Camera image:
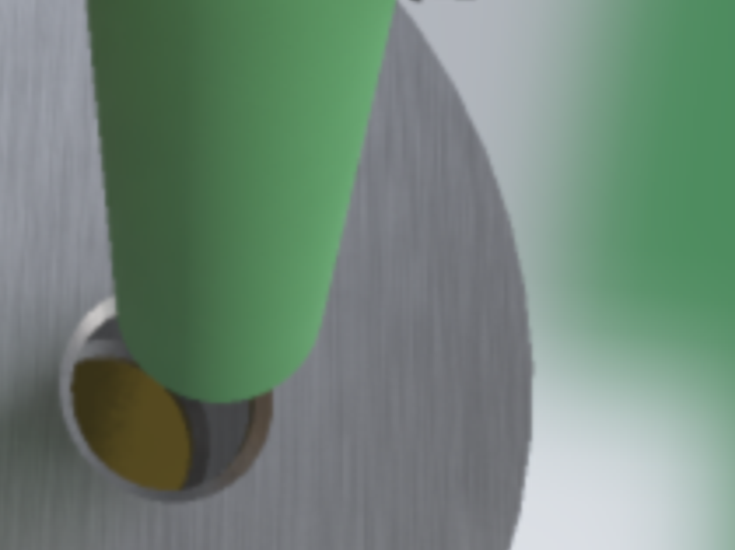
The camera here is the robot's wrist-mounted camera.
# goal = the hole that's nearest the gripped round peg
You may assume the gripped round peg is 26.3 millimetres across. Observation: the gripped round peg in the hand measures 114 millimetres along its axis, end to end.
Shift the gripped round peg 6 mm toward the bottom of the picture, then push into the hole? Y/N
No. Swing the gripped round peg's back end 16.7 degrees to the right, pivoting on its tip. Then make that move, and slide it straight in.
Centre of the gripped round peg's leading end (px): x=219, y=301
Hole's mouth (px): x=168, y=391
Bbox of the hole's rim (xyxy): [74, 298, 259, 487]
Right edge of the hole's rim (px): x=259, y=398
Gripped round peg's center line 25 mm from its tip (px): x=223, y=235
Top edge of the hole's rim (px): x=168, y=299
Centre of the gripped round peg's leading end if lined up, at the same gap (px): x=222, y=346
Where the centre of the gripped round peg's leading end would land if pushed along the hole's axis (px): x=165, y=350
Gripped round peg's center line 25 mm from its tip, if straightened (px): x=285, y=241
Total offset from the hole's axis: 6 mm
